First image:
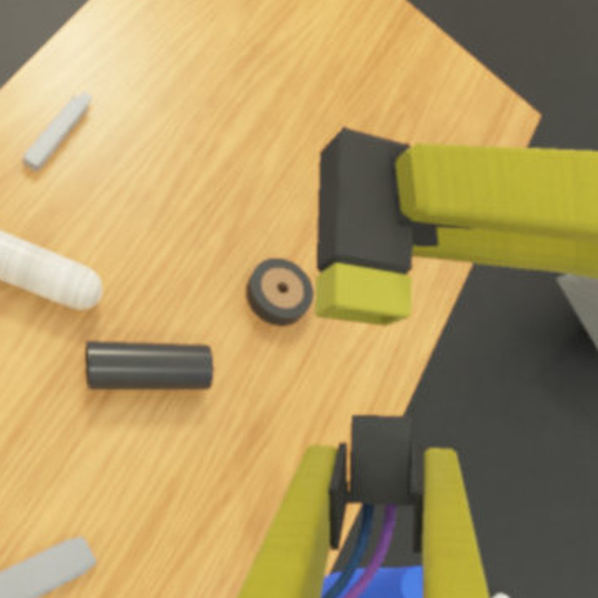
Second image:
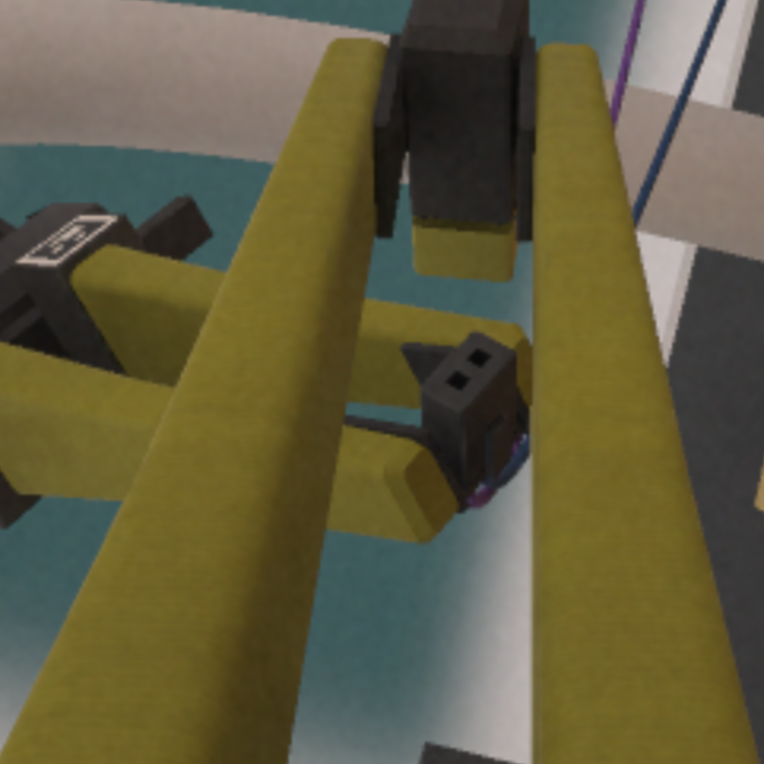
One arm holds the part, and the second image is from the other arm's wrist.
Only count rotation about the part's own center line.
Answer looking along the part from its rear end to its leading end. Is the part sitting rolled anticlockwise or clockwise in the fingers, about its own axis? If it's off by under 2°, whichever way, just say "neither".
neither

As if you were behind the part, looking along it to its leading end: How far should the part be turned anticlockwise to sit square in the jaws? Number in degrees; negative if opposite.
0.0
